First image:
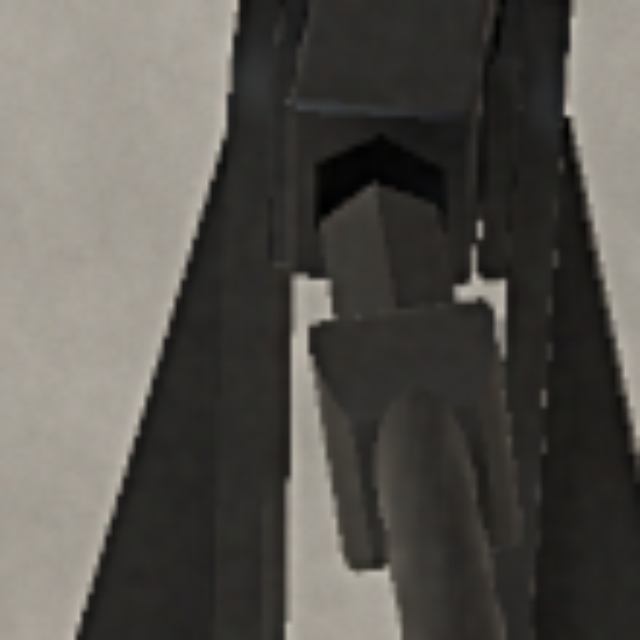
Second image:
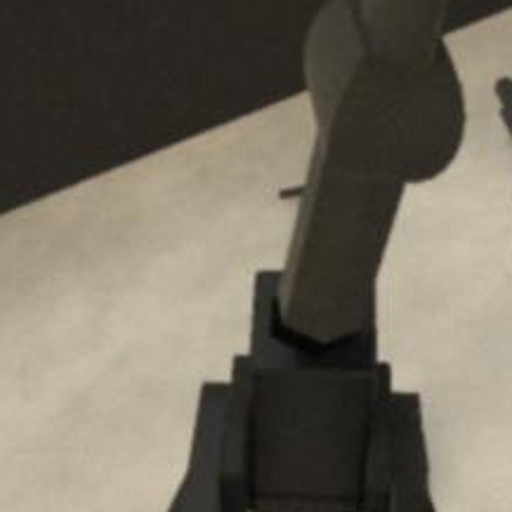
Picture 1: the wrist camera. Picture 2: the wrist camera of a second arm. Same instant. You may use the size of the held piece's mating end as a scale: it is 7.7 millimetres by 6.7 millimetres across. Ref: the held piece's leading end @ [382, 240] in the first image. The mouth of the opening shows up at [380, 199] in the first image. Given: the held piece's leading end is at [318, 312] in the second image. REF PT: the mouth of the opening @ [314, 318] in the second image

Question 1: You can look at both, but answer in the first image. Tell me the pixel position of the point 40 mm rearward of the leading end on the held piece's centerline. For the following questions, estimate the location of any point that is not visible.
[451, 629]

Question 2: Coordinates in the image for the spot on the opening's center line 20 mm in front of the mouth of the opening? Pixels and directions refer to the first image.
[346, 407]

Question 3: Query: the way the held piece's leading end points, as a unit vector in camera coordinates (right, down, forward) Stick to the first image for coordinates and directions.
[-0.10, -0.54, 0.84]

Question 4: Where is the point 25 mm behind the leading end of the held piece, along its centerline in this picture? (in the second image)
[389, 55]

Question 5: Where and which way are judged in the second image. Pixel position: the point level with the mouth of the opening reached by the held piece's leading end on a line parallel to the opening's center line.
[317, 330]

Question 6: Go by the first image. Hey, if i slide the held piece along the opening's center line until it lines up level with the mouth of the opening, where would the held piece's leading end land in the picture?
[385, 218]

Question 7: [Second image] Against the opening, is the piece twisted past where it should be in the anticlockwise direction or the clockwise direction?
anticlockwise

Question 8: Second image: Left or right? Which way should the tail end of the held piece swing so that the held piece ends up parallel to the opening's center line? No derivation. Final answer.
Left

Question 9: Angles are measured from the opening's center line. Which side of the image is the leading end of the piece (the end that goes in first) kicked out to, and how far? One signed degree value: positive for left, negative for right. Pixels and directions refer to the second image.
9°

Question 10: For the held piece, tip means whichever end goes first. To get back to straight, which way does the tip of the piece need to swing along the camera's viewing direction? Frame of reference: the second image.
Away from the camera

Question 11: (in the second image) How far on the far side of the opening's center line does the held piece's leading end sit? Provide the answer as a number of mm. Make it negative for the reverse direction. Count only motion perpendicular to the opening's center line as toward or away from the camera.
-1.3

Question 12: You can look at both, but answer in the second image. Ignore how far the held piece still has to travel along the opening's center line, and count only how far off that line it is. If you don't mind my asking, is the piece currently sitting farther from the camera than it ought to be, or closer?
closer

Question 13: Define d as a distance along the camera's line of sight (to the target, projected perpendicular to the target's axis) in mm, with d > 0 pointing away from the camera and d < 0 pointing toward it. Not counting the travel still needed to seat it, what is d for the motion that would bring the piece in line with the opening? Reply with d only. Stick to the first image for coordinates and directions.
-1.2

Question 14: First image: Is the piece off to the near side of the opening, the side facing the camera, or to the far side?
far
